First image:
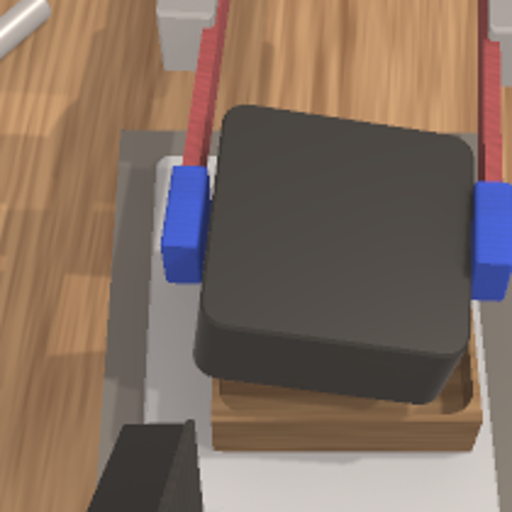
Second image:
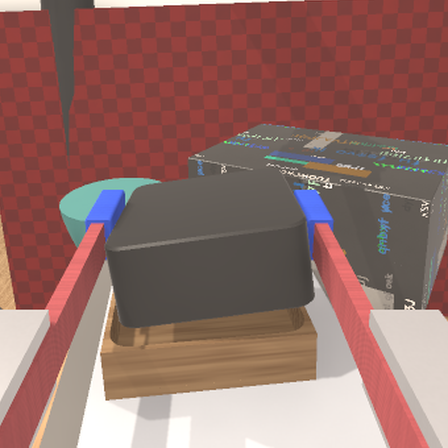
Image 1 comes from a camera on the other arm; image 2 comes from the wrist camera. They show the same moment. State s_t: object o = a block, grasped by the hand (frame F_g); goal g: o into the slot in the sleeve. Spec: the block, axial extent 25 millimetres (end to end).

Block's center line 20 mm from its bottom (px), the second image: [207, 213]
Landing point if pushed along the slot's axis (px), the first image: [323, 297]
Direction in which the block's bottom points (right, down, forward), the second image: [0.14, 0.97, 0.19]
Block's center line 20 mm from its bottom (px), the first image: [339, 236]
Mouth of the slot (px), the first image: [343, 305]
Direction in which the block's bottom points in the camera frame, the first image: [-0.13, 0.38, 0.92]
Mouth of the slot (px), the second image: [202, 281]
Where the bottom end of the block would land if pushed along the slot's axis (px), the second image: [216, 284]
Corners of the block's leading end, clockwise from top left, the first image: [219, 167], [444, 200], [437, 405], [193, 374]
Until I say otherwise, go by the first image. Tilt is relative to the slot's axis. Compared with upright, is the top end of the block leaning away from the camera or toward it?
toward
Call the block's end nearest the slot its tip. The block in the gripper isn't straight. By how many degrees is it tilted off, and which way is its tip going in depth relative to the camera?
3°, tip away from the camera
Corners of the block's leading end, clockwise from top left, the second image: [147, 244], [284, 225], [316, 305], [119, 330]
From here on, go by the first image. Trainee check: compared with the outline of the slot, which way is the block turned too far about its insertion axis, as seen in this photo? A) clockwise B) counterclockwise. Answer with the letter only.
A
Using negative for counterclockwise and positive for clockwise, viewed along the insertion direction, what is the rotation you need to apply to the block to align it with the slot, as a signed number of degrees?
-5°
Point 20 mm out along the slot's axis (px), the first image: [349, 255]
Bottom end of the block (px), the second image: [216, 269]
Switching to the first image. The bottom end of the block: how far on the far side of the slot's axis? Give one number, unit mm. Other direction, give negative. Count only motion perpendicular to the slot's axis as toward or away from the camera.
1.9
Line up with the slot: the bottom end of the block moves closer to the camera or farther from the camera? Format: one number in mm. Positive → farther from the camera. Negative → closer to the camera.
-1.9
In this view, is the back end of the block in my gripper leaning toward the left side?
No
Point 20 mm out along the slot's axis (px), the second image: [200, 228]
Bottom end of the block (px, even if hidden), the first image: [325, 283]
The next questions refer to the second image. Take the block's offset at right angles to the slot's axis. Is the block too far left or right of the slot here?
right
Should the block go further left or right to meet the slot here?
left
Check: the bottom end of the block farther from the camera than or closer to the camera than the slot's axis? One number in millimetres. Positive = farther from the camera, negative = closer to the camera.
-2.2
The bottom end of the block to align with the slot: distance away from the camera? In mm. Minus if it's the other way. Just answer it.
2.2
